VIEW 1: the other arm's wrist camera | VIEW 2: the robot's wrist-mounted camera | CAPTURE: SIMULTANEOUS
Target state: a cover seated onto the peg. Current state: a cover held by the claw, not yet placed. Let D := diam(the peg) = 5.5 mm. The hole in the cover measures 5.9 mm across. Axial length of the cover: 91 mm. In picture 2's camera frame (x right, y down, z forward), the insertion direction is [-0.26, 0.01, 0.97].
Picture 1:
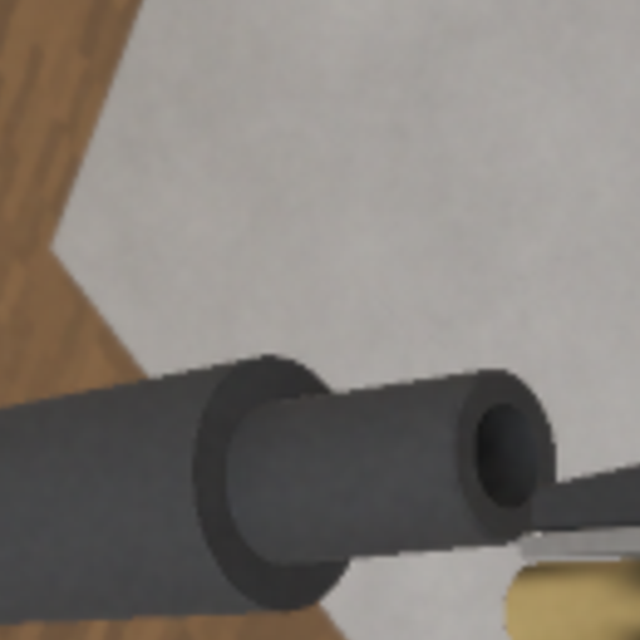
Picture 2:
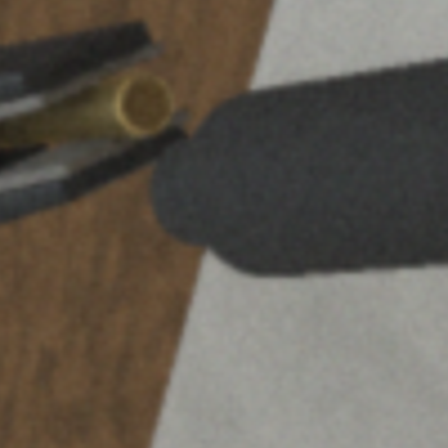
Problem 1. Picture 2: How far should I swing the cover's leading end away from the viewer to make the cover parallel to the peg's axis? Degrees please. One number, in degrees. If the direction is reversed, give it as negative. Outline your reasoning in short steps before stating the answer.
If it were straight, the cover would be seen about 23° from end-on
It's seen about 20° from end-on
Its back end leans 23 - 20 = 3° toward the viewer, so its leading end points away from the viewer
Final answer: -3
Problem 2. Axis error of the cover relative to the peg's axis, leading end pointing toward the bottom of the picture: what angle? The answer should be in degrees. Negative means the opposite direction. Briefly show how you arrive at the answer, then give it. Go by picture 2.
Leading end at (201, 191)
30 mm back along its center line: (337, 175)
If it were straight, that would be at (355, 187)
The difference has a component of 13.6 px toward the top of the picture
At about 13.07 px/mm, that's 13.6 / 13.07 = 1.0 mm
Its back end leans asin(1.0 / 30) = 2° that way, so its leading end points toward the bottom of the picture
Final answer: 2
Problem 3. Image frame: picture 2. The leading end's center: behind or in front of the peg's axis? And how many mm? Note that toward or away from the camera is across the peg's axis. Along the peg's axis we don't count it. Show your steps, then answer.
Picture 2: leading end at (201, 191), peg at (145, 104)
Picture 1: leading end at (506, 456), peg at (531, 612)
Let g be the gap along the axis, d the offset away from picture 2's camera, and s the offset downward in picture 2
s ≈ 8.1 mm
In picture 2 it looks 4.0 mm out along the axis: 0.37 g + 0.93 d - 0.05 s = 4.0
In picture 1 it looks 1.3 mm out along the axis: 0.79 g - 0.59 d + 0.17 s = 1.3
Solving: g = 2.7 mm, d = 3.7 mm
Final answer: behind, 3.7 mm
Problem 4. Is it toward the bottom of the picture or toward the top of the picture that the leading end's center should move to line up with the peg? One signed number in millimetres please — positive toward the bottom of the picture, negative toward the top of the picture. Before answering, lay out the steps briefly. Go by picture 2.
Leading end at (201, 191), peg at (145, 104)
Gap along the axis ≈ 2.5 mm
Pushed straight on, it lands at (190, 191)
Its miss has a component of 90.3 px toward the bottom of the picture
Scale that way ≈ 11.21 px/mm
Offset = 90.3 / 11.21 = 8.1 mm
Final answer: -8.1
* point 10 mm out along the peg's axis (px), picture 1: (390, 614)
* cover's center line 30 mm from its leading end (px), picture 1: (121, 502)
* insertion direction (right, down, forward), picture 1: [0.61, 0.00, -0.79]
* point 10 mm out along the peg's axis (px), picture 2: (189, 99)
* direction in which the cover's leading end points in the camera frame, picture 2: [-0.21, 0.05, 0.98]
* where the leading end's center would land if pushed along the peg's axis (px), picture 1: (543, 453)
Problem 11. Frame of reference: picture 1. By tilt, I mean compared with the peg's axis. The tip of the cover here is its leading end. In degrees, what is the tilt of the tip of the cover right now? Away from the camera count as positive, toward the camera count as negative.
+2°
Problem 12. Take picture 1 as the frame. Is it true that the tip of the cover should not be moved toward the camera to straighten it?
No
